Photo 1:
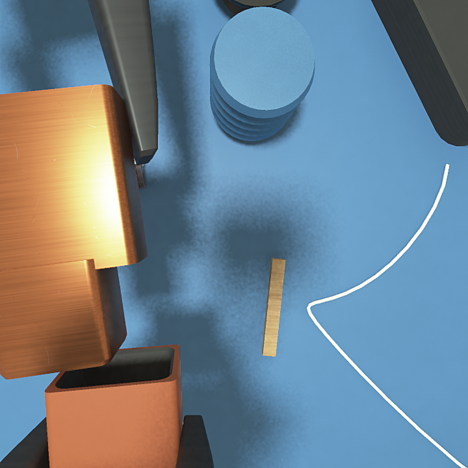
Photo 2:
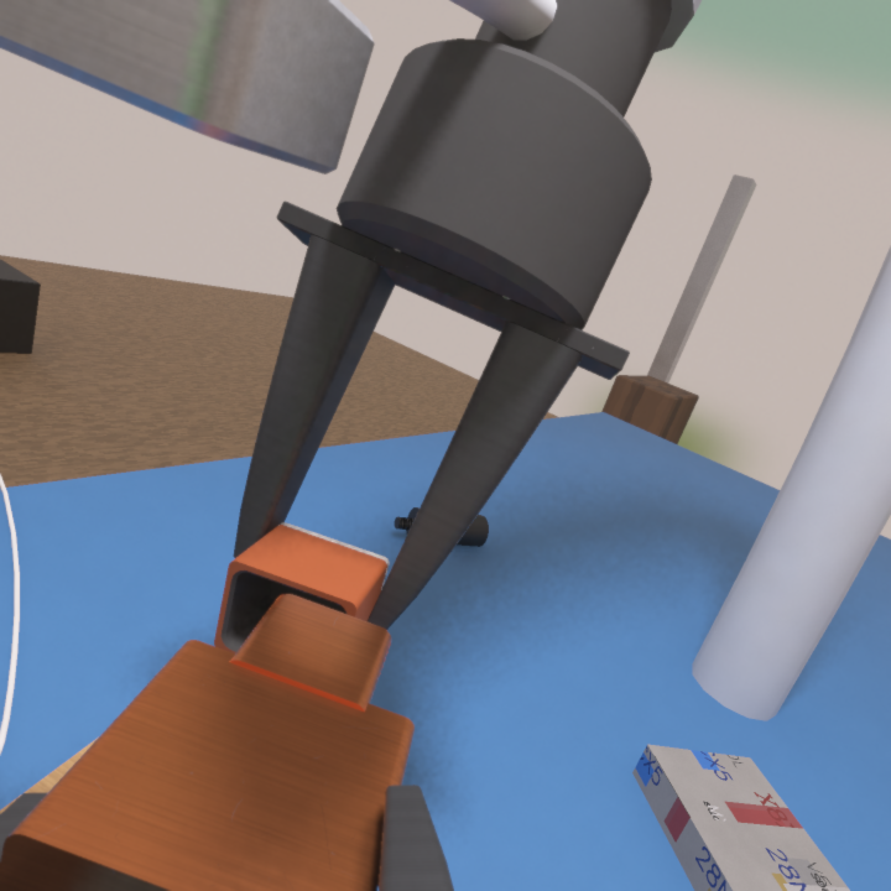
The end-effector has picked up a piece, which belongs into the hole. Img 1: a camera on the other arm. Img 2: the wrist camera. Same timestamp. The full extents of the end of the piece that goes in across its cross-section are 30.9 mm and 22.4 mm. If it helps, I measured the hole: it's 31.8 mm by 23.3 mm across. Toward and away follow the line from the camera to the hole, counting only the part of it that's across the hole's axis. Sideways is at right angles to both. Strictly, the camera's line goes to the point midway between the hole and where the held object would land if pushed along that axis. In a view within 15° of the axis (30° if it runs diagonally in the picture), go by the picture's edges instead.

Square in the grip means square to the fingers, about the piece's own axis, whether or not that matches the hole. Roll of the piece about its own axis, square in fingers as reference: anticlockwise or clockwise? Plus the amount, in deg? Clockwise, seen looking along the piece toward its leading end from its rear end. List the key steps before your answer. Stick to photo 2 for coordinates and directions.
Across its leading end, its midline runs from (273, 626) to (379, 665)
Square in the fingers, that would run from (271, 642) to (382, 649)
So it's rolled about 19° clockwise
So: 19 degrees clockwise
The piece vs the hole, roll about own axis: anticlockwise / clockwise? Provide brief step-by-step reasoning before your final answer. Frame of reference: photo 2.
Across its leading end, its midline runs from (273, 626) to (379, 665)
Matched to the hole, that would run from (272, 629) to (380, 662)
So it's rolled about 4° clockwise
So: clockwise
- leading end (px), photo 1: (70, 356)
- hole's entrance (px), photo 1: (121, 365)
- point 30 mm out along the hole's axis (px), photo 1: (116, 274)
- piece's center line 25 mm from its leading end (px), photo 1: (57, 277)
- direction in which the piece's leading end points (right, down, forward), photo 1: [0.12, 0.99, 0.07]
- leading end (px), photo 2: (326, 645)
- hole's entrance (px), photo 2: (282, 627)
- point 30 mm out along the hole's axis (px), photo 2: (224, 693)
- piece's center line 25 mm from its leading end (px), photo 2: (293, 708)
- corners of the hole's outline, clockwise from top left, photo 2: (236, 570), (346, 609), (328, 683), (222, 643)
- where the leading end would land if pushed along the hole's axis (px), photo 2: (334, 634)
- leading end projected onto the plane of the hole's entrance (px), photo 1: (71, 373)
